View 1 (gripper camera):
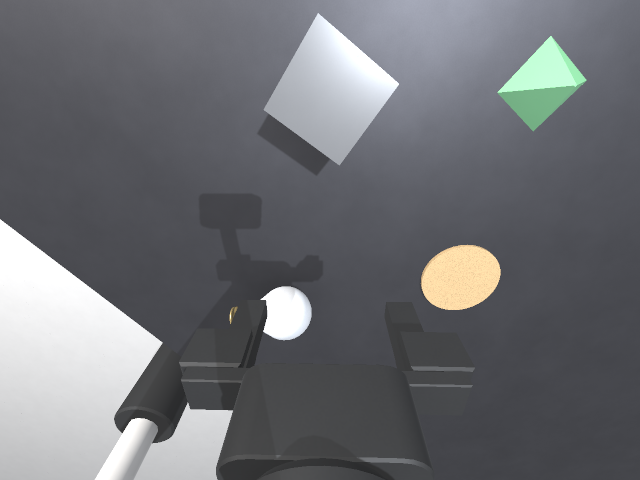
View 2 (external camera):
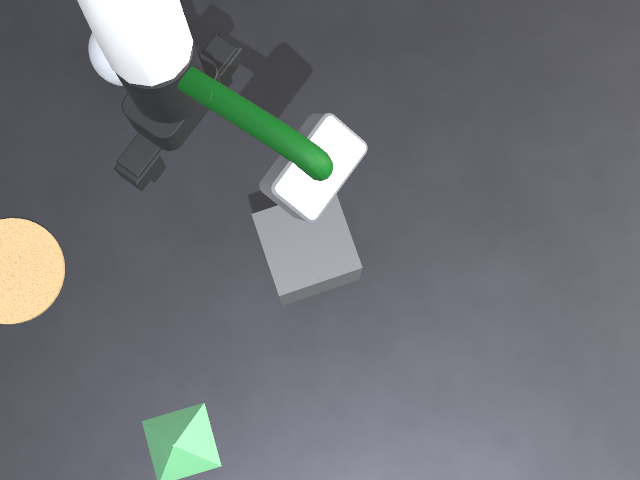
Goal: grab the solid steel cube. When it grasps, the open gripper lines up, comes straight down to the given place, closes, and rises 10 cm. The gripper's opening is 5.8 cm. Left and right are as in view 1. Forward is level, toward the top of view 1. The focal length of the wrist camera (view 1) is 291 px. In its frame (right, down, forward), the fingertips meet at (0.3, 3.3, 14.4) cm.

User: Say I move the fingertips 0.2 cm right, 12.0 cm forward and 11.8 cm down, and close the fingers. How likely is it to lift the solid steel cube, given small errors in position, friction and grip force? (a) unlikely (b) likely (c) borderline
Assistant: a

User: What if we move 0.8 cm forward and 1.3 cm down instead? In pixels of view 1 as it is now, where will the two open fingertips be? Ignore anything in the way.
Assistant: (270, 277) and (381, 278)

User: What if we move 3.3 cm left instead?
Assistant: (201, 304) and (317, 306)

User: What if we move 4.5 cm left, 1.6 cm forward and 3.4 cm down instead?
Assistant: (198, 245) and (297, 246)

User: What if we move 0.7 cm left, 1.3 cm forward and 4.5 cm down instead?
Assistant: (268, 241) and (362, 242)
